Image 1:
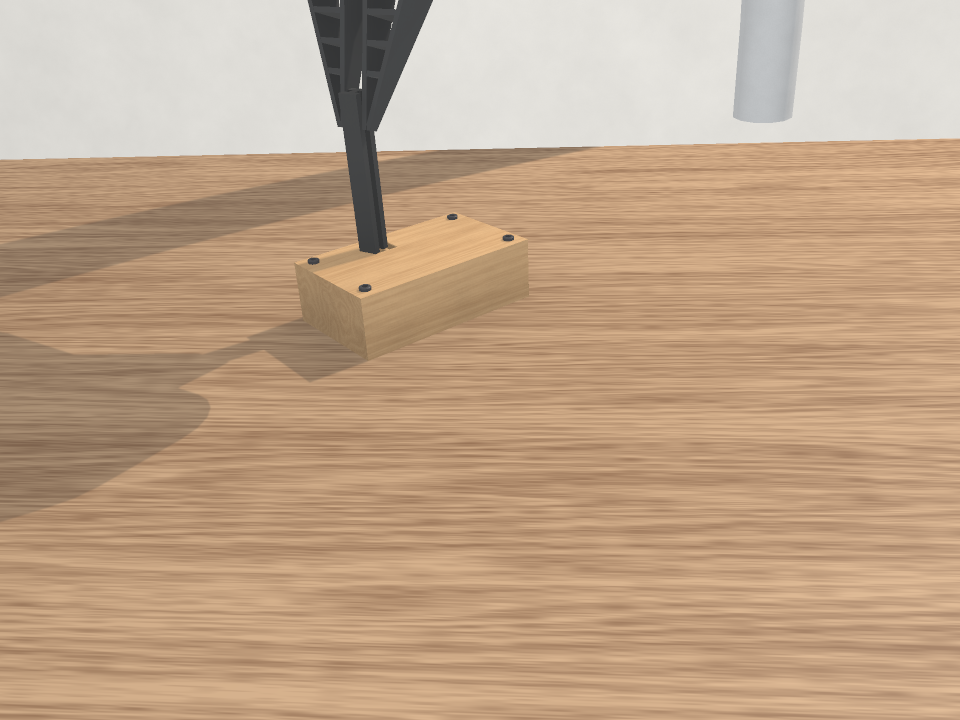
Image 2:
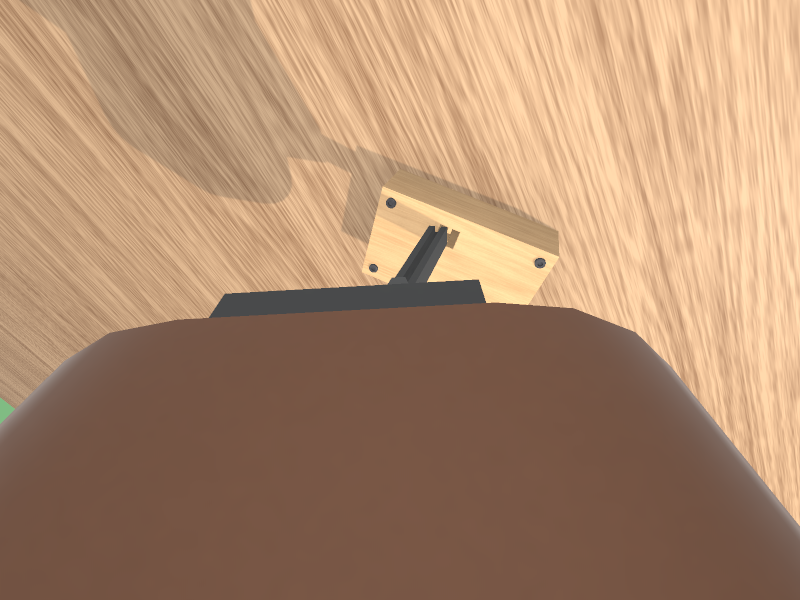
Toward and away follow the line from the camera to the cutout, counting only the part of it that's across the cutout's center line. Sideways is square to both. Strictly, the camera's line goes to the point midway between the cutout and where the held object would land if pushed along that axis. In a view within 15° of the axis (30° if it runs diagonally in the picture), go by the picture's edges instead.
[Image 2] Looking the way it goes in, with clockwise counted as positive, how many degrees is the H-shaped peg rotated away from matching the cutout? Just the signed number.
-19

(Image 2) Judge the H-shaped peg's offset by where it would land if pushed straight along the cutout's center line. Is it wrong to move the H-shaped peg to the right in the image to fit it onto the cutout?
No

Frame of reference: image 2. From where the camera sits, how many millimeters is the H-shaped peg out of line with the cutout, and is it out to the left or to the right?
3.8 mm, to the left

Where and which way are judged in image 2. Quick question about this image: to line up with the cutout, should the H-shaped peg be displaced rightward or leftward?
It should be displaced rightward.
